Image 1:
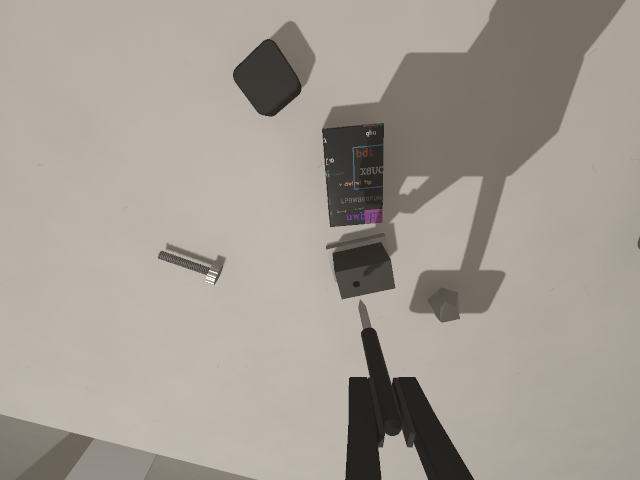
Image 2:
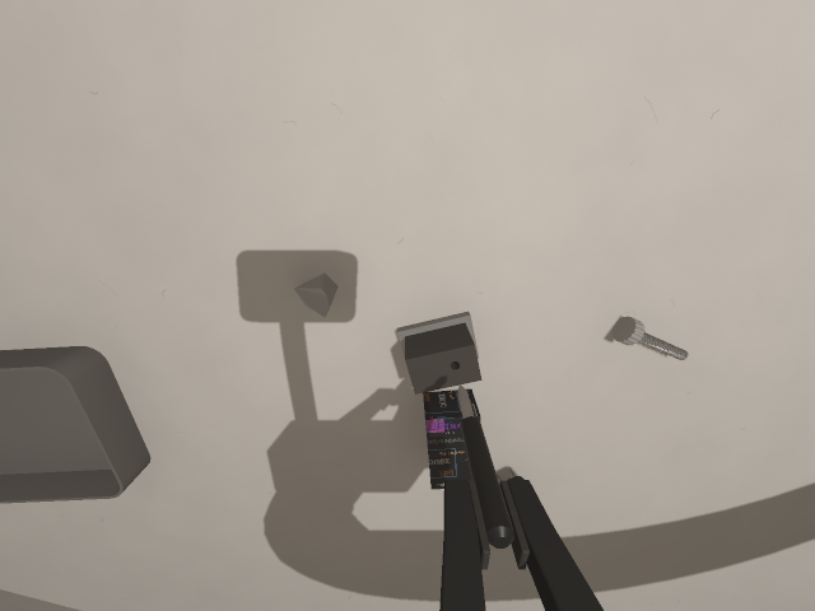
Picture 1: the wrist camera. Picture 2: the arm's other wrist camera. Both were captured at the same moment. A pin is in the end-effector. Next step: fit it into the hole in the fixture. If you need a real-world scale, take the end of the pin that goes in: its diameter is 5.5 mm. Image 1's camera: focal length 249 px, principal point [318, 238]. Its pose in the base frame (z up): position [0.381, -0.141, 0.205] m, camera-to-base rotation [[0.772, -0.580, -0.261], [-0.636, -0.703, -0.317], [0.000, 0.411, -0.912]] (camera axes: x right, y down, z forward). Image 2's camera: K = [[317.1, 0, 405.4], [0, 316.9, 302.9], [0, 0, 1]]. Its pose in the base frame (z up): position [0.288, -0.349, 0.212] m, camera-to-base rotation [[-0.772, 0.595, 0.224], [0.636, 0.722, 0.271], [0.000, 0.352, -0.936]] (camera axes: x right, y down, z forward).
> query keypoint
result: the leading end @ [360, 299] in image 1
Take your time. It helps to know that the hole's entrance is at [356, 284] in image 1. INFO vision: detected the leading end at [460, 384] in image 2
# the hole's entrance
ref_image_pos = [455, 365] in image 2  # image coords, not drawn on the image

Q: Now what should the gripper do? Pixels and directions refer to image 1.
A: It's lined up and straight, so guide it straight in.
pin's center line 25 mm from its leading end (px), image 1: [366, 325]
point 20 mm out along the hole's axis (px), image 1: [360, 300]
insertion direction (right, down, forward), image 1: [0.00, -0.41, 0.91]
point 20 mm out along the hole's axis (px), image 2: [460, 384]
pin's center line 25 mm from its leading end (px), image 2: [468, 414]
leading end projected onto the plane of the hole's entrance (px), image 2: [455, 365]
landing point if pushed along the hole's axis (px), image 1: [356, 284]
